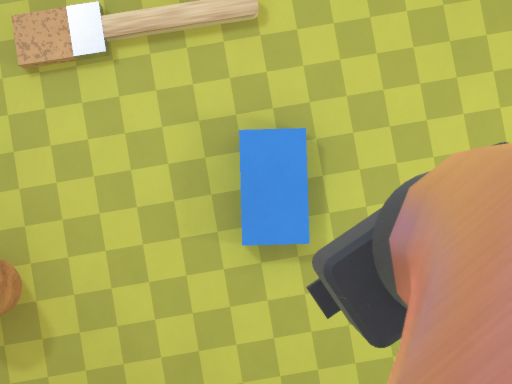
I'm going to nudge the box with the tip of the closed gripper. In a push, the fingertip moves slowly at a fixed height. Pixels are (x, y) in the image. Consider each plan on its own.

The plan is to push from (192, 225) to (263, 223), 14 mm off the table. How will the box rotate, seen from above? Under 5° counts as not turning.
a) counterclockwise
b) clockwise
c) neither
a

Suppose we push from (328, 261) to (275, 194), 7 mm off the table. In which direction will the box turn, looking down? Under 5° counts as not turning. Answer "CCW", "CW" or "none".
CW

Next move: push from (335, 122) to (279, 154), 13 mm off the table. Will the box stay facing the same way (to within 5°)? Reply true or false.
false

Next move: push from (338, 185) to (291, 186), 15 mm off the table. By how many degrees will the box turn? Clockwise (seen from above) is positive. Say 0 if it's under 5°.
0

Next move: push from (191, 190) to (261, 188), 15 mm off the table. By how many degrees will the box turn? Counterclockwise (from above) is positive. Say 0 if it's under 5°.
0

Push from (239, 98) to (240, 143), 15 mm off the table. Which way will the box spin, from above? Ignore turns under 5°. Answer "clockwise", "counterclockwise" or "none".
counterclockwise

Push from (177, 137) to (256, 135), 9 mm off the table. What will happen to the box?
It slides, and turns clockwise by about 25° (seen from above).

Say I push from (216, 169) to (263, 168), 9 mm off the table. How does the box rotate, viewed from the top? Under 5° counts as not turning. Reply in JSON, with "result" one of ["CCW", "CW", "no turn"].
{"result": "CW"}

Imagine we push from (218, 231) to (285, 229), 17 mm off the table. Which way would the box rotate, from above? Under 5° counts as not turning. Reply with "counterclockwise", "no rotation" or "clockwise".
counterclockwise

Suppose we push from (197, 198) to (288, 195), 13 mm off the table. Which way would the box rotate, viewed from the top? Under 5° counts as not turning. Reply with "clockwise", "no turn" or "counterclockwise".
counterclockwise
